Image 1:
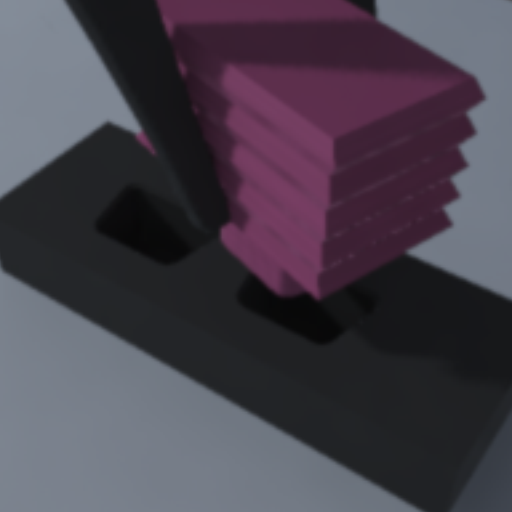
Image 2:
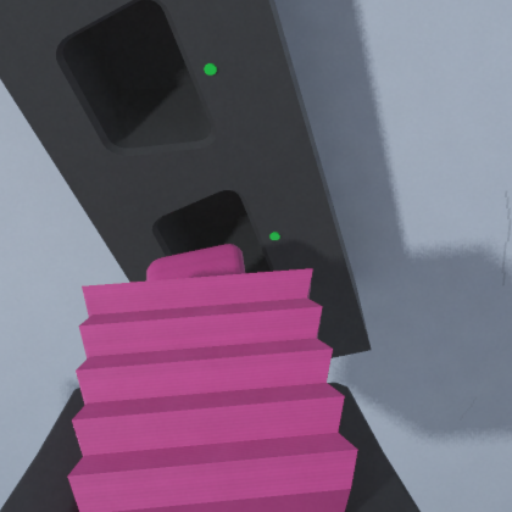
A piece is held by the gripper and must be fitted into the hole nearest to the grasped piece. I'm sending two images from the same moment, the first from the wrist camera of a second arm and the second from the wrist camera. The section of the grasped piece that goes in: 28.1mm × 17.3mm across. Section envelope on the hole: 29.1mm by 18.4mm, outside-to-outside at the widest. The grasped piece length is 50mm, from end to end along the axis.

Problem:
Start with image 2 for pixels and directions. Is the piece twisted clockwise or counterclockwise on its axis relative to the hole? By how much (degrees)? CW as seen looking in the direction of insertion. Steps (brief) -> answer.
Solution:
Across its tip, its midline runs from (152, 296) to (238, 290)
Matched to the hole, that would run from (155, 304) to (237, 282)
So it's rolled about 17° clockwise
Final answer: Clockwise, 17°
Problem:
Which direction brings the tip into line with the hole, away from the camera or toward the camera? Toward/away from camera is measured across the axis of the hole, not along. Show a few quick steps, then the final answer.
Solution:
Image 2: tip at (195, 293), hole at (214, 250)
Image 1: tip at (281, 253), hole at (303, 296)
Let g be the gap along the axis, d the offset away from image 2's camera, and s the offset to the right in image 2
s ≈ -3.9 mm
In image 2 it looks 8.1 mm out along the axis: 0.74 g + 0.67 d + 0.01 s = 8.1
In image 1 it looks 8.9 mm out along the axis: 0.68 g - 0.55 d + 0.48 s = 8.9
Solving: g = 13.6 mm, d = -2.8 mm
Final answer: Away
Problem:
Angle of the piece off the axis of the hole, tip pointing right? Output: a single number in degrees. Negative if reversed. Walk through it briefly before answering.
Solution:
Tip at (195, 293)
30 mm back along its center line: (208, 443)
If it were straight, that would be at (197, 443)
The difference has a component of 10.3 px right
At about 6.3 px/mm, that's 10.3 / 6.3 = 1.6 mm
Its rear end leans asin(1.6 / 30) = 3° that way, so its tip points left
Final answer: -3
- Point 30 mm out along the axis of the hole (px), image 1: (306, 192)
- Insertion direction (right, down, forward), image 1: [0.01, 0.68, 0.73]
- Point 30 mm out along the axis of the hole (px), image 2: (219, 376)
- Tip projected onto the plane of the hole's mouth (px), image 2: (195, 241)
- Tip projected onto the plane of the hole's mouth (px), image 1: (281, 297)
